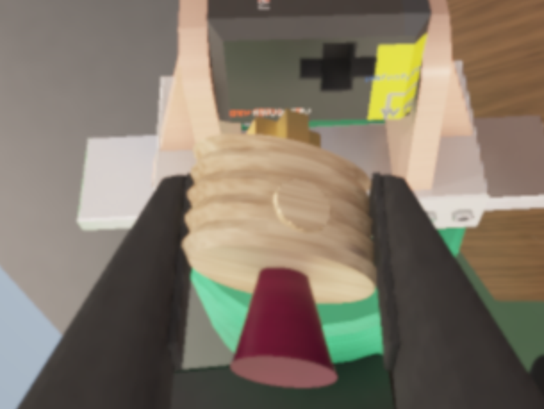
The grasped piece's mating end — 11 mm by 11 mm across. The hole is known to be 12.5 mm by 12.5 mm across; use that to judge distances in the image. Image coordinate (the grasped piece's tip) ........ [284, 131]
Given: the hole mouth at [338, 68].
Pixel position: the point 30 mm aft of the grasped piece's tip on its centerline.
[284, 310]

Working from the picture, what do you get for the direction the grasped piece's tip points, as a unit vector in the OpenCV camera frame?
[0.00, -0.70, 0.72]

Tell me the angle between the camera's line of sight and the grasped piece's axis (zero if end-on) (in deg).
50°

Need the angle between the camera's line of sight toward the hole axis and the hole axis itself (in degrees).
51°

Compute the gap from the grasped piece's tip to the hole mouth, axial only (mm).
11.1 mm

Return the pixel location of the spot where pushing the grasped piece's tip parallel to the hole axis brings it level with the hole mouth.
[281, 76]

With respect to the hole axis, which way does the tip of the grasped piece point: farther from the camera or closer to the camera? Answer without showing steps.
Farther

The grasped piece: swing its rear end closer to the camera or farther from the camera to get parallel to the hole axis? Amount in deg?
Farther, 6°

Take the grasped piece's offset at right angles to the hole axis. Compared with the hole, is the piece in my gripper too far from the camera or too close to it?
It's too far from the camera.

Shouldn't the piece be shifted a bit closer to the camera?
Yes

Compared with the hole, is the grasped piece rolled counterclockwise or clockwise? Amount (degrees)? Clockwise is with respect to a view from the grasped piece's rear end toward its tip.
Clockwise, 22°

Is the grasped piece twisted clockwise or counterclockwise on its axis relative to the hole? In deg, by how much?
Clockwise, 22°

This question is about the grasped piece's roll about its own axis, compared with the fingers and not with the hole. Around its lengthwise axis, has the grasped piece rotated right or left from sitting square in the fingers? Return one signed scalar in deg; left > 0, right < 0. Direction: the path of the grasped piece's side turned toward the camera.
-22

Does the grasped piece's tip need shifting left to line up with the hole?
No

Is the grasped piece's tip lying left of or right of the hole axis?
Left

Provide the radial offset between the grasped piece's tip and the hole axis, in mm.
9.5 mm
